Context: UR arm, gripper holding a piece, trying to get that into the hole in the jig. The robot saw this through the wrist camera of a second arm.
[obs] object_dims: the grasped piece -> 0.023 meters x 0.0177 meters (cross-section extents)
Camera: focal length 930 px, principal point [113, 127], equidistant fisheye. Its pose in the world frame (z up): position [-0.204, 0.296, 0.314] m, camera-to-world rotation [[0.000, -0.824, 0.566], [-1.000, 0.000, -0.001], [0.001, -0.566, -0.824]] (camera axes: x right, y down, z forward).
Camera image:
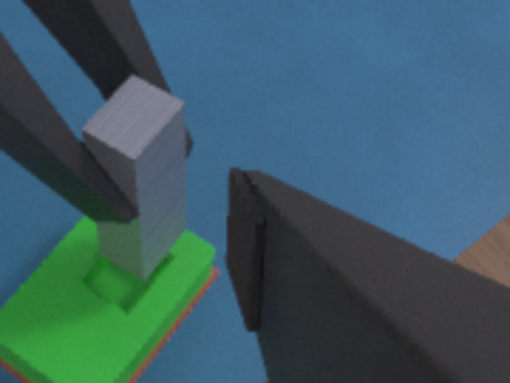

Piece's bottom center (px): [143, 242]
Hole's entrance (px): [124, 267]
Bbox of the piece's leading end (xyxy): [100, 205, 185, 281]
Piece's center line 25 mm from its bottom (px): [140, 202]
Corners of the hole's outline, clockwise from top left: [123, 227], [168, 257], [125, 309], [80, 278]
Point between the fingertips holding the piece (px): [147, 187]
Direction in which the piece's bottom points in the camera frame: [0.06, 0.60, 0.80]
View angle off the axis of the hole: 26°
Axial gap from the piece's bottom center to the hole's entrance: 11.8 mm
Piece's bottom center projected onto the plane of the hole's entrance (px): [142, 258]
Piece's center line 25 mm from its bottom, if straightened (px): [145, 205]
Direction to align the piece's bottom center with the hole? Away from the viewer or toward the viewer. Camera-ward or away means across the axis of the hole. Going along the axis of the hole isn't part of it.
Toward
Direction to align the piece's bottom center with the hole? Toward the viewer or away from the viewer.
Toward
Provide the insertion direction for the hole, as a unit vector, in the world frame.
[0.00, 0.00, -1.00]
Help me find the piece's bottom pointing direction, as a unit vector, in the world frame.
[-0.04, -0.07, -1.00]
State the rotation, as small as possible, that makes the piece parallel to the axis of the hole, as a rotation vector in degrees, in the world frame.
[4, -3, 0]
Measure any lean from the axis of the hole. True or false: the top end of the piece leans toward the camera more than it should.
False
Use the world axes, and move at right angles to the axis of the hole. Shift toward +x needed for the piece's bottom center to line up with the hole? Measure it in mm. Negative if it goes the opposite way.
-3.5
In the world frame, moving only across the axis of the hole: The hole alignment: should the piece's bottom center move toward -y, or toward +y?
+y
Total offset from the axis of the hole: 6.9 mm
